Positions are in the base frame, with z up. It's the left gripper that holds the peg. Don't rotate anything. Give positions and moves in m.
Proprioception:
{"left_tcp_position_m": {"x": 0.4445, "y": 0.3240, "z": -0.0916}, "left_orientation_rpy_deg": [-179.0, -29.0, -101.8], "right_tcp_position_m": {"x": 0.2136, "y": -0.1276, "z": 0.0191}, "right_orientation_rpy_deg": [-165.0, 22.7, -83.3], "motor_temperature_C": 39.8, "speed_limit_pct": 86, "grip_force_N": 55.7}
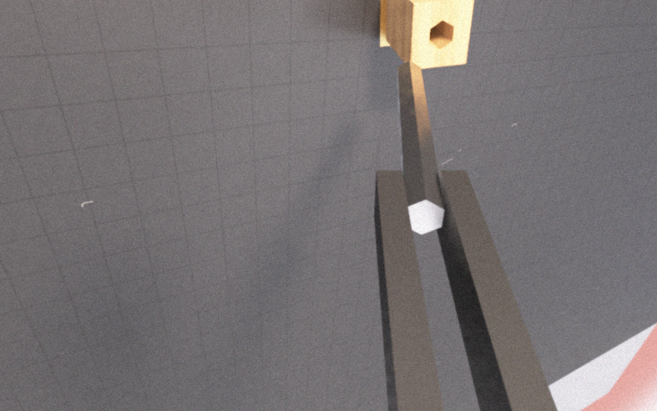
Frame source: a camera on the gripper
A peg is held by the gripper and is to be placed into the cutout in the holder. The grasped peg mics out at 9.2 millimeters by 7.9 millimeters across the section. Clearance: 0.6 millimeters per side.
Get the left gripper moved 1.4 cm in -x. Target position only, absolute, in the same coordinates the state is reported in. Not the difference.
{"x": 0.4305, "y": 0.3240, "z": -0.0916}
